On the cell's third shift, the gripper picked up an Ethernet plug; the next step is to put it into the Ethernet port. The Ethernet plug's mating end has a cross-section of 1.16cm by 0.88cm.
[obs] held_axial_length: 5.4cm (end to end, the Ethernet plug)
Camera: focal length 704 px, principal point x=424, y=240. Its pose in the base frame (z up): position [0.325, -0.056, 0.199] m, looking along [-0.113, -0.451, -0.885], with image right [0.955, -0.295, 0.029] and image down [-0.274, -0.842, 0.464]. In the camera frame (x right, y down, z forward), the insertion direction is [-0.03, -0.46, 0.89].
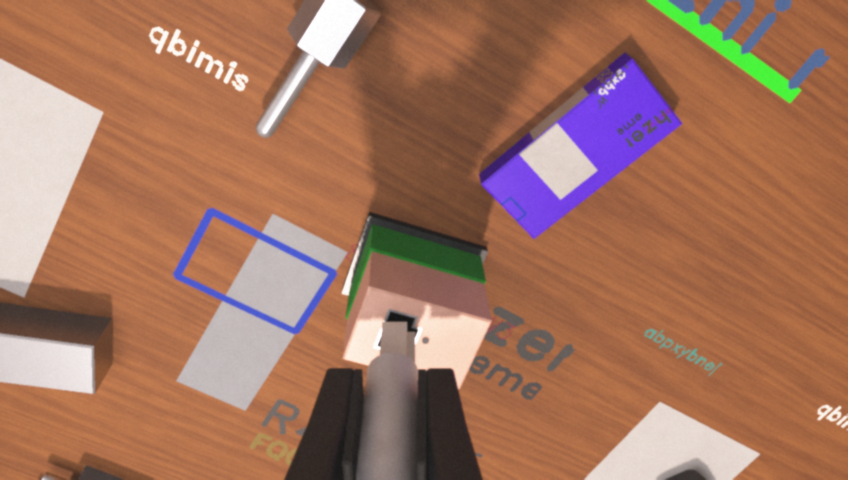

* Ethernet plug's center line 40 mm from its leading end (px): x=388, y=452
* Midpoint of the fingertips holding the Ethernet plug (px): x=391, y=403
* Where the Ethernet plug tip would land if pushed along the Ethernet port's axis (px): x=395, y=332
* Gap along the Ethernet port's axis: 3.2 mm
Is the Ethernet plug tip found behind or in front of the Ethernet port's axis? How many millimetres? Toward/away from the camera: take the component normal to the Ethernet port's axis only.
In front, 0.1 mm
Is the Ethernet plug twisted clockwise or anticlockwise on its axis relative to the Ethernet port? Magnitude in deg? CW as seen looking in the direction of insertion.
Anticlockwise, 19°
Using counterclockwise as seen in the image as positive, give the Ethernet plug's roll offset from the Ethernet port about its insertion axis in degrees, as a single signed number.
19
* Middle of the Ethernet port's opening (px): x=395, y=332
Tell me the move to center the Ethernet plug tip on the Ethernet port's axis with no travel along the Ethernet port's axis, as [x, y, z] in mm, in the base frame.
[0.2, -0.1, 0.0]
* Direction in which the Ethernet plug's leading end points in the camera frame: [0.00, -0.50, 0.87]
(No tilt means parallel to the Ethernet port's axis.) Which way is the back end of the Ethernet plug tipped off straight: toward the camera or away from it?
The back end is tipped away from the camera.
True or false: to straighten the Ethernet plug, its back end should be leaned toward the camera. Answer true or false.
true
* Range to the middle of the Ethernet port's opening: 19.4 cm
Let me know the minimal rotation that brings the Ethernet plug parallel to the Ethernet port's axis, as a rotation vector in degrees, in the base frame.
[-2, 2, 0]
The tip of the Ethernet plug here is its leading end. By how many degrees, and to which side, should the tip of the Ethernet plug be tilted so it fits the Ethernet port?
2° to the left
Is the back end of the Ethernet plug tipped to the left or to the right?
left
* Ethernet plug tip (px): x=395, y=338
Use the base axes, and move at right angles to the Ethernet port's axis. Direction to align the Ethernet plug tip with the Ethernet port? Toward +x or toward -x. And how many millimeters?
+x, 0.2 mm
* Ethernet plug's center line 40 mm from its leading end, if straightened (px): x=393, y=446
